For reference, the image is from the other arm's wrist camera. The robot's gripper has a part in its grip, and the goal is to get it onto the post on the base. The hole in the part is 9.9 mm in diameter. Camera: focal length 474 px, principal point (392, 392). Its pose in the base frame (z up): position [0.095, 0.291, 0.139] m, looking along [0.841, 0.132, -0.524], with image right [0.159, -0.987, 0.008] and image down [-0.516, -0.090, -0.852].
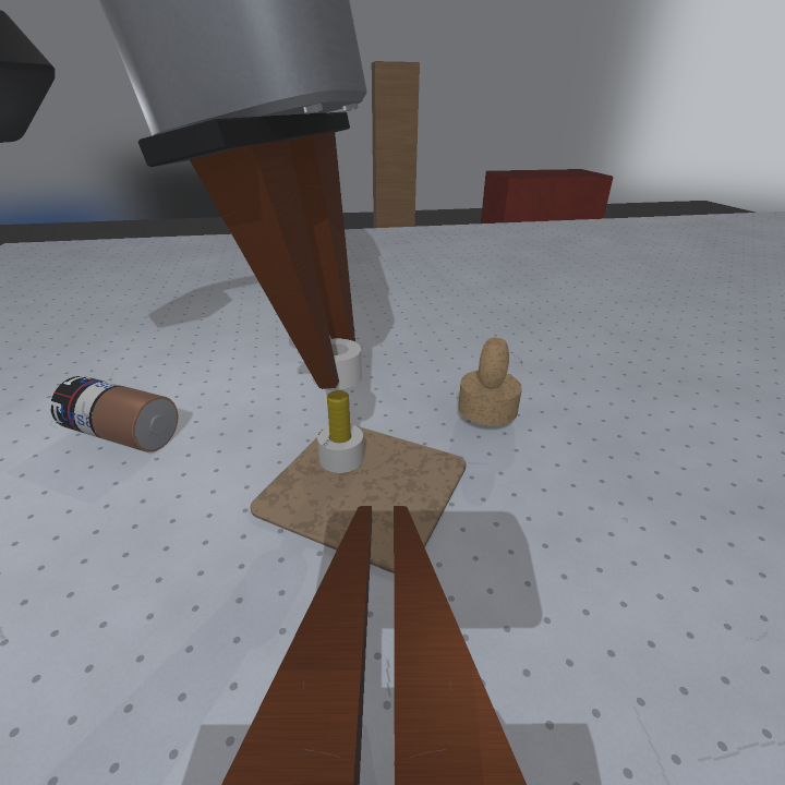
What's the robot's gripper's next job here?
It's lined up and straight, so push it straight on.

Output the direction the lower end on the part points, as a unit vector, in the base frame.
[0.00, 0.00, -1.00]

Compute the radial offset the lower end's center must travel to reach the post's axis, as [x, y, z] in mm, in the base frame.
[-0.1, 0.2, 0.0]
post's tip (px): (337, 395)
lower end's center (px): (337, 377)
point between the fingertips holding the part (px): (339, 372)
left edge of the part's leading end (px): (312, 379)
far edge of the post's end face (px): (337, 390)
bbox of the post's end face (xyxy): [328, 390, 347, 400]
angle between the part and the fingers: 12.1°
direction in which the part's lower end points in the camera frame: [-0.01, 0.85, 0.52]
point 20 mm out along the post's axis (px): (335, 351)
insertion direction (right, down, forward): [-0.01, 0.85, 0.52]
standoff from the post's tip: 8.1 mm
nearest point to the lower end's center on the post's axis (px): (336, 378)
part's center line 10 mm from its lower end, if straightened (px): (335, 355)
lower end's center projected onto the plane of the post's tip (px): (338, 395)
